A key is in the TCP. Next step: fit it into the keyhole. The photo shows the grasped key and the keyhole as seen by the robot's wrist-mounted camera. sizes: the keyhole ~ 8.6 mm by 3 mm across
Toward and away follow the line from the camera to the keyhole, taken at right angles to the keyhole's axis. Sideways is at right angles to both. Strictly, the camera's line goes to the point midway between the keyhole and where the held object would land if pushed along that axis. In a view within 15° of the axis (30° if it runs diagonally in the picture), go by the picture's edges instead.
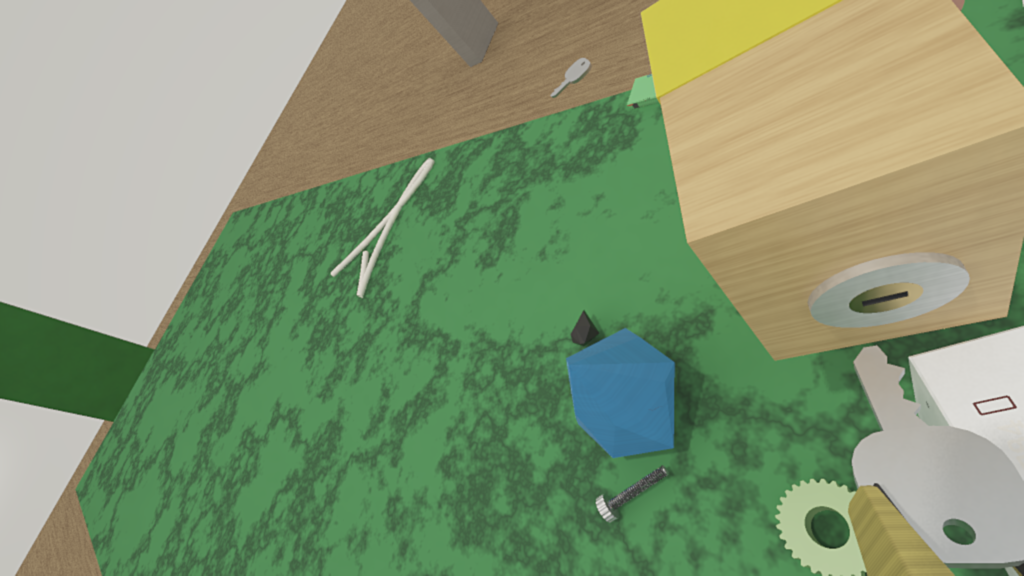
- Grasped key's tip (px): (870,349)
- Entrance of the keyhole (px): (884,298)
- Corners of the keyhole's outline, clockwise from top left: (861,301), (907,290), (908,296), (863,306)
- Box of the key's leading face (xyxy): [863, 345, 877, 353]
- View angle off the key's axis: 59°
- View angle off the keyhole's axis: 65°
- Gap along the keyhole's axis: 12.5 mm
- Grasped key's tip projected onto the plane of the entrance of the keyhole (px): (851,299)
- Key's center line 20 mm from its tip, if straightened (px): (906,444)
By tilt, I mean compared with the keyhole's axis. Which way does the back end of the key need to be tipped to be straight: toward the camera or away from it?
The back end needs to be tipped away from the camera.
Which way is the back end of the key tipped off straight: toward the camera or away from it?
The back end is tipped toward the camera.
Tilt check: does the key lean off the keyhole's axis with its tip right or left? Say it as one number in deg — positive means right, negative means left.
-3
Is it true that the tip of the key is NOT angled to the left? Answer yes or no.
no
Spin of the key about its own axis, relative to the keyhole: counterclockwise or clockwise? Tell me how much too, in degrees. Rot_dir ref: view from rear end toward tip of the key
9° clockwise
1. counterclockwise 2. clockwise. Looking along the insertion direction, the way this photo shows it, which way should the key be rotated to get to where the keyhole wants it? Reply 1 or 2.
1
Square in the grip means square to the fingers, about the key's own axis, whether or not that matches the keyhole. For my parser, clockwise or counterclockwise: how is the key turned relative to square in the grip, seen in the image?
counterclockwise
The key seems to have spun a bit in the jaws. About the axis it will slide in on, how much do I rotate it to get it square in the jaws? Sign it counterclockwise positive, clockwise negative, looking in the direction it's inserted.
-29°
